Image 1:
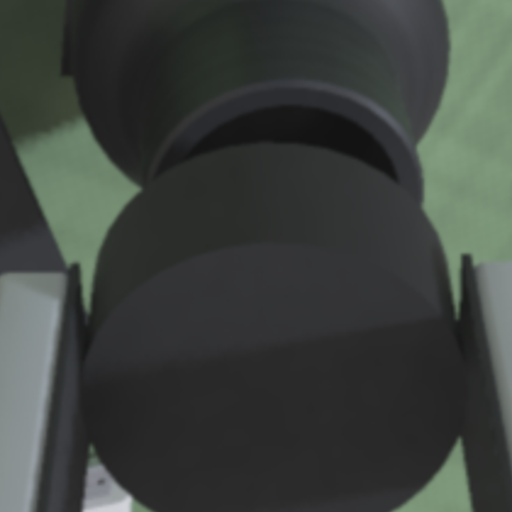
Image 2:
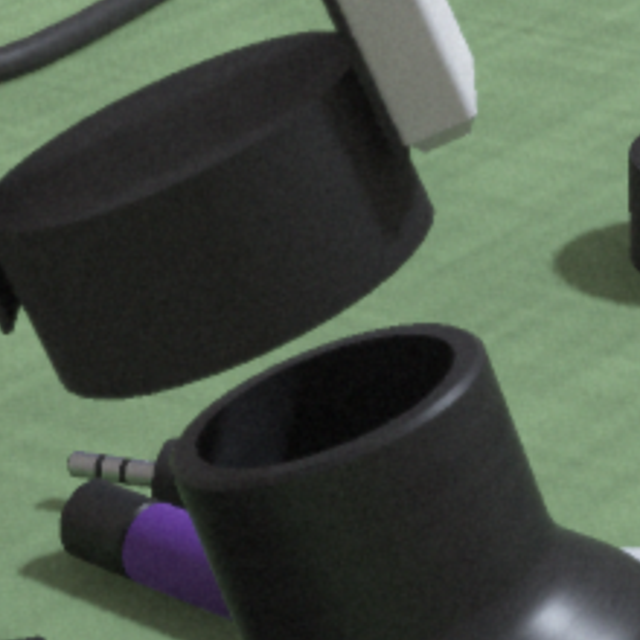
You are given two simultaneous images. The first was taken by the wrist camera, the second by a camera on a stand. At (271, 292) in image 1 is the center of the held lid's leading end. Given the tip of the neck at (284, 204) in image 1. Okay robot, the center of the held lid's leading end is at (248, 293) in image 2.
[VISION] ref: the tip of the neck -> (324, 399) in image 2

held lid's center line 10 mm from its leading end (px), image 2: (201, 196)

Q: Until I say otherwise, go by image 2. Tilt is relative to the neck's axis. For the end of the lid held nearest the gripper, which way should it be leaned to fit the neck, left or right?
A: right

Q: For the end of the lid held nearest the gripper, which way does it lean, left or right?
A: left
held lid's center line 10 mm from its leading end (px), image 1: (272, 354)

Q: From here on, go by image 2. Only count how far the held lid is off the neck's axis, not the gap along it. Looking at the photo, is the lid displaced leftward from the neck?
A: Yes

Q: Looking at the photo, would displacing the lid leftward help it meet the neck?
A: No
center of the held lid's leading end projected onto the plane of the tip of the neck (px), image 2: (298, 417)

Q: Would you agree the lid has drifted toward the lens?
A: Yes

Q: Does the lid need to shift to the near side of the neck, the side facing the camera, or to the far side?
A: far
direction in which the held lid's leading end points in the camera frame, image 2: [0.39, 0.87, 0.31]
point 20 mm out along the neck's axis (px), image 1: (302, 319)
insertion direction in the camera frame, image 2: [0.33, 0.89, 0.31]
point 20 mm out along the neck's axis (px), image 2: (246, 204)
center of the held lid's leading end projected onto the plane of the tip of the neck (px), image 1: (261, 221)

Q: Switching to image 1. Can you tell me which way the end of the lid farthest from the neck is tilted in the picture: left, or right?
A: Left

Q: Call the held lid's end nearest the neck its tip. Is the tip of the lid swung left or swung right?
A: It's swung right.
